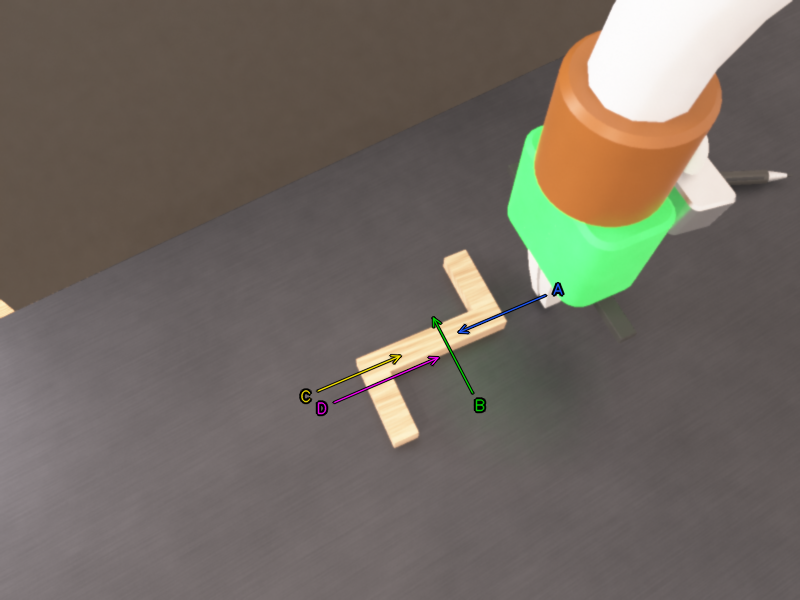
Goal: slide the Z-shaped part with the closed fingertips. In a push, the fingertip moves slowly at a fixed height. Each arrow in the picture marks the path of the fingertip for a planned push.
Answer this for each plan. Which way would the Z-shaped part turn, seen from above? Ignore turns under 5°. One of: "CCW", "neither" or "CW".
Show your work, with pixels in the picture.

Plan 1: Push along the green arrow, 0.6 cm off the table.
Center of mass: [431, 343]
Path: [472, 393] to [433, 318]
Looking along the push, its line passes 0.8 cm right of the center of mass.
Pushing on the right turns it counterclockwise.
Answer: CCW
